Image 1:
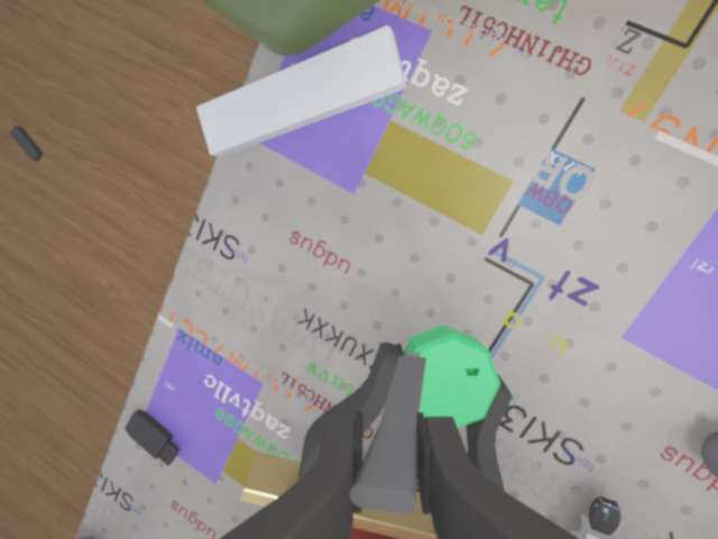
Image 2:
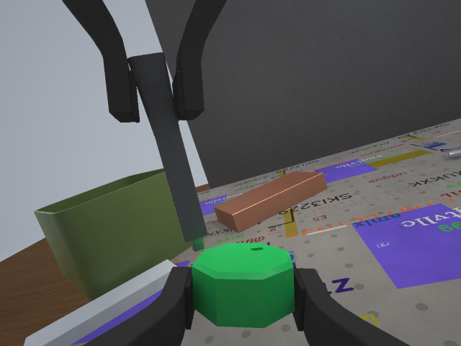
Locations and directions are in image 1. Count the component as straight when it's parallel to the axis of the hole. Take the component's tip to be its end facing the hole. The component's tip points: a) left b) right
b
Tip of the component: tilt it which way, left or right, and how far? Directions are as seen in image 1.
13° to the left
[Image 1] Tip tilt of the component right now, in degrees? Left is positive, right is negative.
-13°
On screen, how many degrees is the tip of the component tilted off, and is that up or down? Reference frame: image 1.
4°, up
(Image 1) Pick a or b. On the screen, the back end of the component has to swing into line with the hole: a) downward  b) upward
b
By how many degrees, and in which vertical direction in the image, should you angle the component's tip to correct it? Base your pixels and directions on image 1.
4° down
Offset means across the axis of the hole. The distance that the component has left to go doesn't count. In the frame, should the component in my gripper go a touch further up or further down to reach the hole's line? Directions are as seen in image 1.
down
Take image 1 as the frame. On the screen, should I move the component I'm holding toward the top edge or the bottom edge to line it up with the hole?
bottom
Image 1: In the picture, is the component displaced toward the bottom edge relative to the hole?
No
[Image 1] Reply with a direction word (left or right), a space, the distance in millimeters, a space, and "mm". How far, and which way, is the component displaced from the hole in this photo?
left 21.4 mm
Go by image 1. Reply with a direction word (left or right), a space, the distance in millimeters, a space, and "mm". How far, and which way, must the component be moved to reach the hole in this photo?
right 21.4 mm
